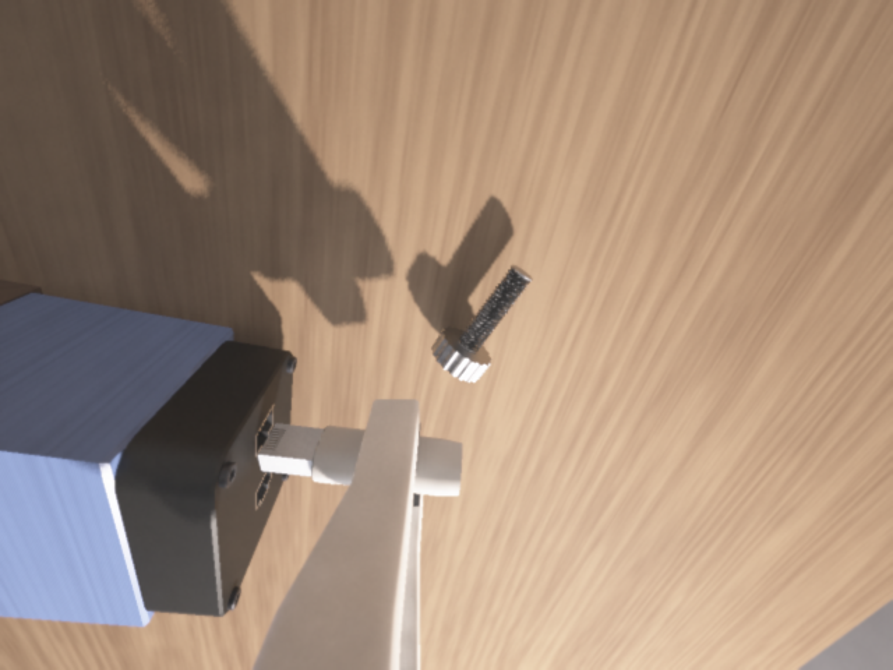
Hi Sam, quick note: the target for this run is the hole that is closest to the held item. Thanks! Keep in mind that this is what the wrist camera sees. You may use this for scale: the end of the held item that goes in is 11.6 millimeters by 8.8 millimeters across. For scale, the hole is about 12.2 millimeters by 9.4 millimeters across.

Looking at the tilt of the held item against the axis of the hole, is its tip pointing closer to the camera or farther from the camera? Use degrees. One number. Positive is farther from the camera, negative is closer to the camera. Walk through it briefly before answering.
If it were straight, the held item would be seen about 77° from end-on
It's seen about 69° from end-on
Its rear end leans 77 - 69 = 8° closer to the camera, so its tip points farther from the camera
Answer: +8
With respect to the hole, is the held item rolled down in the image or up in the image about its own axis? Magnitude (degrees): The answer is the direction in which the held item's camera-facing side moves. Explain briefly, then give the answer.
Across its tip, its midline runs from [258, 462] to [276, 430]
Matched to the hole, that would run from [258, 461] to [277, 432]
So it's rolled about 5° down in the image
Answer: down, 5 degrees
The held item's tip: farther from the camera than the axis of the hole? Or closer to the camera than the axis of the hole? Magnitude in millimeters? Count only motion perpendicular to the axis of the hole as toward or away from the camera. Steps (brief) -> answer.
Tip at [268, 446], hole at [265, 429]
Gap along the axis ≈ 2.4 mm
Pushed straight in, it lands at [259, 444]
Its miss has a component of 1.2 px closer to the camera
Scale that way ≈ 0.92 px/mm
Offset = 1.2 / 0.92 = 1.3 mm
Answer: closer, 1.3 mm
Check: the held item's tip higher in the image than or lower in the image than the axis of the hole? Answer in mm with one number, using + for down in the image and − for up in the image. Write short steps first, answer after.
Tip at [268, 446], hole at [265, 429]
Gap along the axis ≈ 2.4 mm
Pushed straight in, it lands at [259, 444]
Its miss has a component of 15.7 px down in the image
Scale that way ≈ 3.68 px/mm
Offset = 15.7 / 3.68 = 4.3 mm
Answer: +4.3
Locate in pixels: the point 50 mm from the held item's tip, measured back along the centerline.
[441, 466]
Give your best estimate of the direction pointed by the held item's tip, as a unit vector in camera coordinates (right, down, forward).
[-0.99, -0.12, -0.02]
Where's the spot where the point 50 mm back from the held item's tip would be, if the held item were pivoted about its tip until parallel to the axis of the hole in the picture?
[438, 469]
